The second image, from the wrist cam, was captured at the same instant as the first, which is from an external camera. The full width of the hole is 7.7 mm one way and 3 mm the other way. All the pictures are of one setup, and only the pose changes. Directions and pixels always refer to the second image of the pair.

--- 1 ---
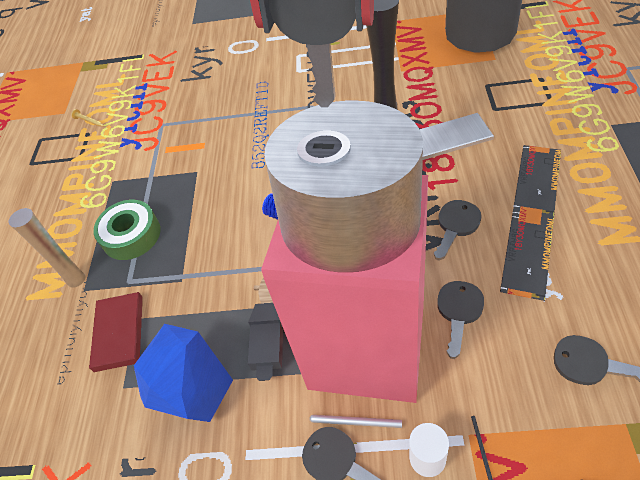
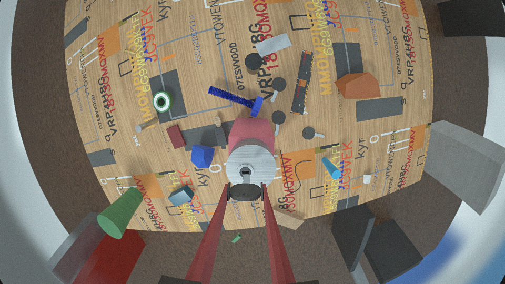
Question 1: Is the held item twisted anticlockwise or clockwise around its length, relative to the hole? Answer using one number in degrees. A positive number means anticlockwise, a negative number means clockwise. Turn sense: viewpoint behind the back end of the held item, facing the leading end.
1
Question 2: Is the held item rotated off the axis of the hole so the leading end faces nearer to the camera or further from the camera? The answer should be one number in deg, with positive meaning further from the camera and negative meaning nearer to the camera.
0
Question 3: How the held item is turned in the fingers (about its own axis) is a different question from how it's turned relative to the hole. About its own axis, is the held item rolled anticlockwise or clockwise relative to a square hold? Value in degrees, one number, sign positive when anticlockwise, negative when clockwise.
0
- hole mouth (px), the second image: (245, 172)

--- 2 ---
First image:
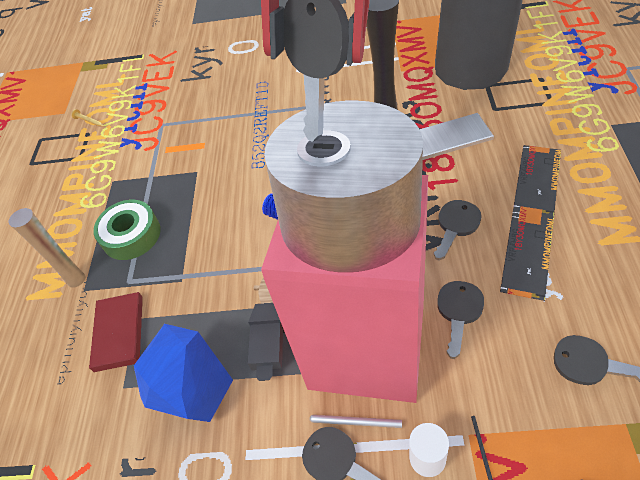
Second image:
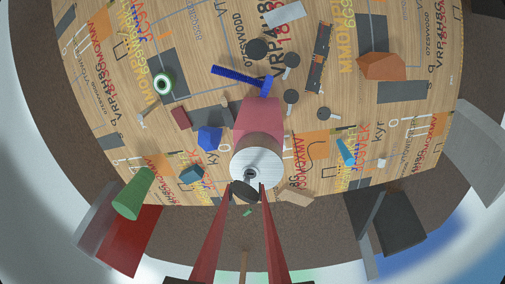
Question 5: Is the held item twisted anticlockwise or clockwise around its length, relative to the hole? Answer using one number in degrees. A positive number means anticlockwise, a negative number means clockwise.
-31
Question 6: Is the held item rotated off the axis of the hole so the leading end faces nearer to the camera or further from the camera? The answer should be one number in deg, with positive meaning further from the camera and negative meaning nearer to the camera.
15
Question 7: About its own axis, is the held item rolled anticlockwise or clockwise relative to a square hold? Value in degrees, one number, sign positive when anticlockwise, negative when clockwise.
-31
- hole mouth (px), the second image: (250, 173)

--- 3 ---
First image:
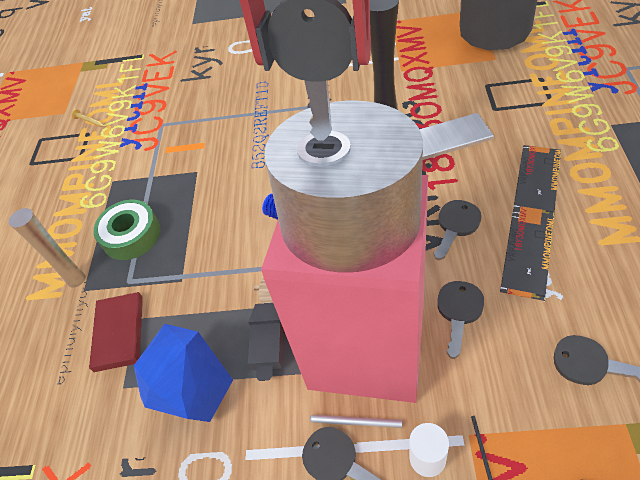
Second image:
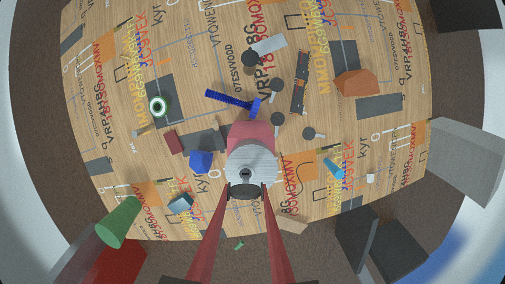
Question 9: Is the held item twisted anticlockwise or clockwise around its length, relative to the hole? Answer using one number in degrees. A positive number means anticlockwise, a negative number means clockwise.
-1
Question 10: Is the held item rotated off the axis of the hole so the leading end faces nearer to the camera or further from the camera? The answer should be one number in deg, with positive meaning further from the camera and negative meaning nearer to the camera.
2
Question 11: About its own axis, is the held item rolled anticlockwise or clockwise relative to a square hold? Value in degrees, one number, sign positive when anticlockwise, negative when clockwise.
0
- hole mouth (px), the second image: (245, 174)

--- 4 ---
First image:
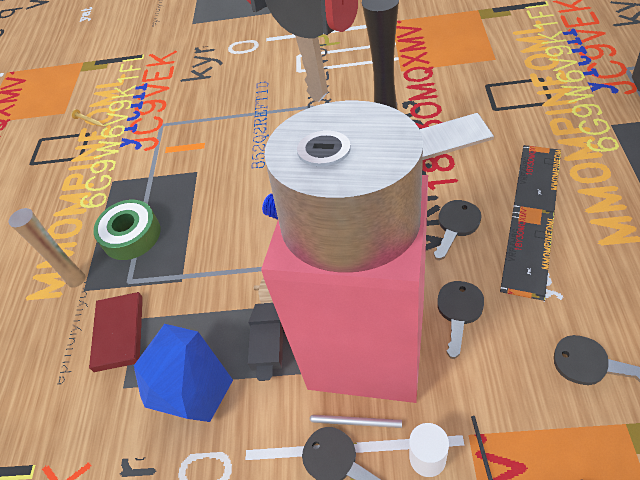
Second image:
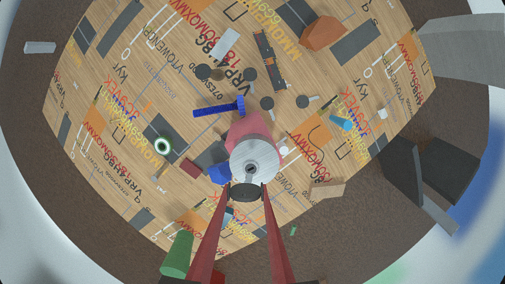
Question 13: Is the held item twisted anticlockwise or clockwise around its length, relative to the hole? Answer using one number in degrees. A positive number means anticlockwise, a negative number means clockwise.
-29
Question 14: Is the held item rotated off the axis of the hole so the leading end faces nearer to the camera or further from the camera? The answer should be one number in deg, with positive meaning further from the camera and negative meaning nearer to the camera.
-2
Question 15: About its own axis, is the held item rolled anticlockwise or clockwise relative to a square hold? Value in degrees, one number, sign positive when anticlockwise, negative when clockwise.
0
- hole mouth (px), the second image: (250, 169)

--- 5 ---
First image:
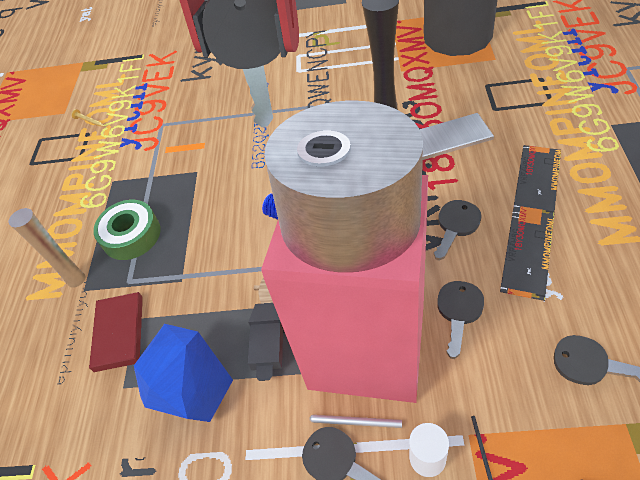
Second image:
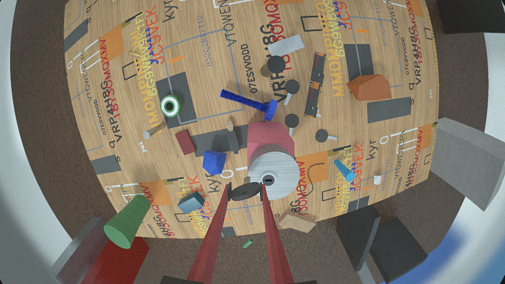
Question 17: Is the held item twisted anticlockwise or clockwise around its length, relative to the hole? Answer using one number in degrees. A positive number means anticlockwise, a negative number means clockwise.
19
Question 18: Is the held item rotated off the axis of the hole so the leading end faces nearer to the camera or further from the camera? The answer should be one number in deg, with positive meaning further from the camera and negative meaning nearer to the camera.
5
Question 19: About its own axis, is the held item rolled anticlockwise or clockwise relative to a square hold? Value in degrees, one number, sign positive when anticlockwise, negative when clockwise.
19
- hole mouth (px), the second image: (268, 180)

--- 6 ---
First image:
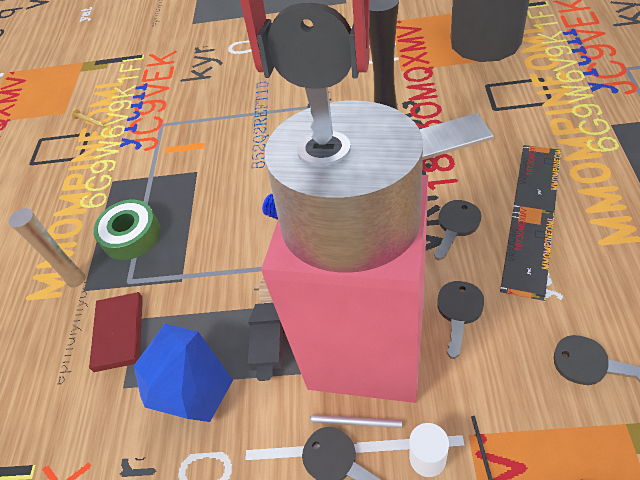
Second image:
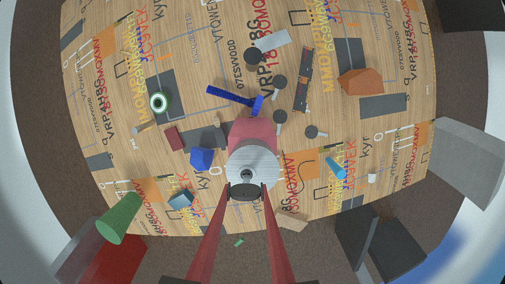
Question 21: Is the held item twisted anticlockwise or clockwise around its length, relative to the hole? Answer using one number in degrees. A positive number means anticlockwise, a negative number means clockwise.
0
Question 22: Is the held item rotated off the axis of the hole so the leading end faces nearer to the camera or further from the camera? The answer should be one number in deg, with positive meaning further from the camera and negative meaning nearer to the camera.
0
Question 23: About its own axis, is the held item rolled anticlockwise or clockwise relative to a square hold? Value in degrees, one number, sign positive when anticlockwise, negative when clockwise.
0
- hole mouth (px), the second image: (246, 174)
